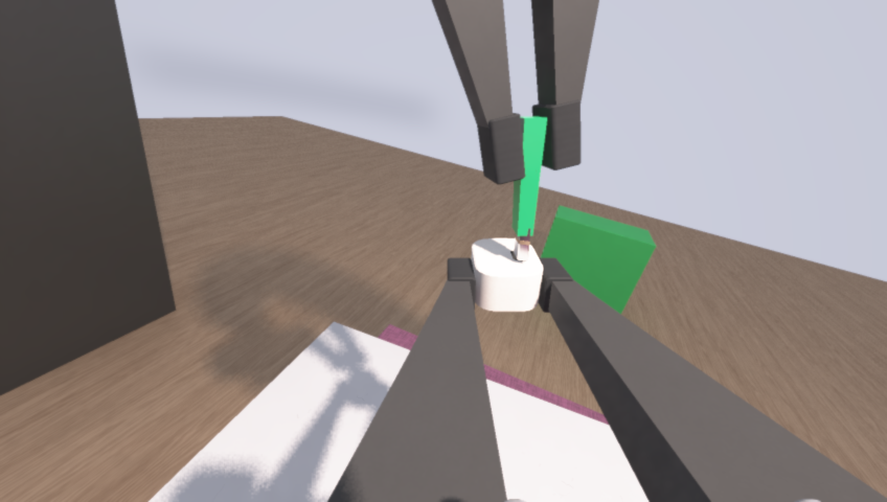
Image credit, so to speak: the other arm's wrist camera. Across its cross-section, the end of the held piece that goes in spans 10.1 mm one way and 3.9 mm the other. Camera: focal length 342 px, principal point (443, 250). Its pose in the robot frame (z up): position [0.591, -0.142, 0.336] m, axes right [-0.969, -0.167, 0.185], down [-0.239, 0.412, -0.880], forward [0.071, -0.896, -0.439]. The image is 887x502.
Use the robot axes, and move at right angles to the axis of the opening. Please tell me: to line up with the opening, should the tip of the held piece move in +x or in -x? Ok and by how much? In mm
0.6 mm +x

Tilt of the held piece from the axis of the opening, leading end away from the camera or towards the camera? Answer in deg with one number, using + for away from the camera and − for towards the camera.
-2

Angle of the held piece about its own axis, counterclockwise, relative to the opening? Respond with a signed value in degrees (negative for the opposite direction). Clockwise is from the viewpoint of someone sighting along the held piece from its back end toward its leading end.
2

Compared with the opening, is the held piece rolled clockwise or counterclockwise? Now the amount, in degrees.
2° counterclockwise

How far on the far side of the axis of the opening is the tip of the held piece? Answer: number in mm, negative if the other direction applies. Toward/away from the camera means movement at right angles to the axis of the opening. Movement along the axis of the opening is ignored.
-4.3

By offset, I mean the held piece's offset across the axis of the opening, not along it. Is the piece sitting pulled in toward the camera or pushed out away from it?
Pulled in toward the camera, 4.3 mm.

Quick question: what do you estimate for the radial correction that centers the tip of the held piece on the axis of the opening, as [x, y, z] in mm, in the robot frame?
[0.6, -4.3, 0.0]

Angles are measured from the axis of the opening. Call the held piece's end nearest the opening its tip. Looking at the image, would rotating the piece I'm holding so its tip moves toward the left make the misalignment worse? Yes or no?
No

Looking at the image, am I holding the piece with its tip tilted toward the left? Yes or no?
No

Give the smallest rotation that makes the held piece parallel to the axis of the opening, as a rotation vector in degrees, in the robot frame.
[-3, -1, 1]
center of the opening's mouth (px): (517, 255)
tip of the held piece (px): (520, 256)
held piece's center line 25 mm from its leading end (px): (525, 193)
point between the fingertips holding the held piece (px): (530, 170)
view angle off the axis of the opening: 64°
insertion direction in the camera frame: [0.00, 0.90, 0.44]
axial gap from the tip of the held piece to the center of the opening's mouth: 1.7 mm
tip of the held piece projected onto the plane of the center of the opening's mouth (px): (519, 260)
